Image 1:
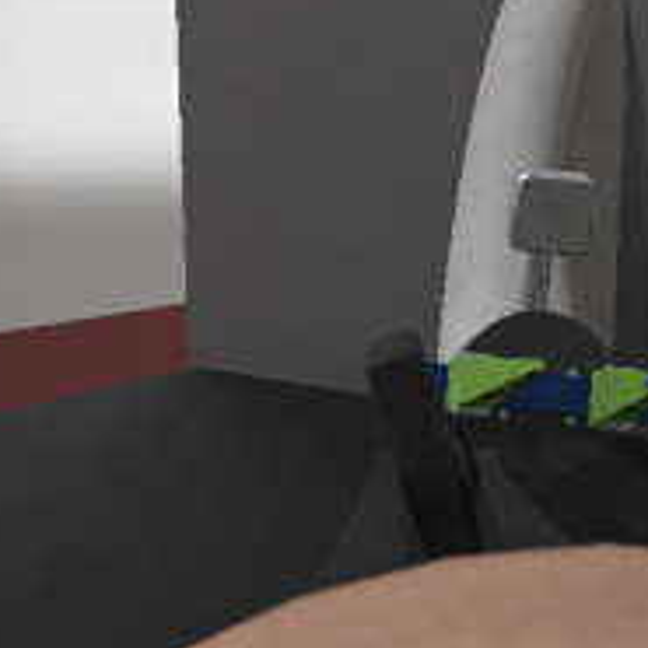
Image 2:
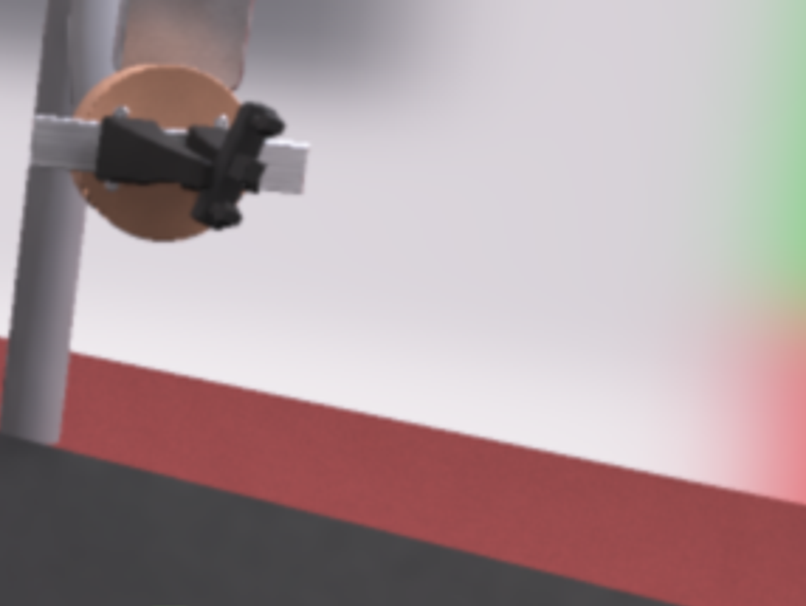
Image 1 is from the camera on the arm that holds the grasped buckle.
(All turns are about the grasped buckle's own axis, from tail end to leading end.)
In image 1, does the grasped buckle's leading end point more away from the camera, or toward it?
away
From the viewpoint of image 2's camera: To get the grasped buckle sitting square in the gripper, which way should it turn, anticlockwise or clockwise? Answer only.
anticlockwise
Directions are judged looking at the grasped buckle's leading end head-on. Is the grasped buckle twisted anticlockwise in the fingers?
no
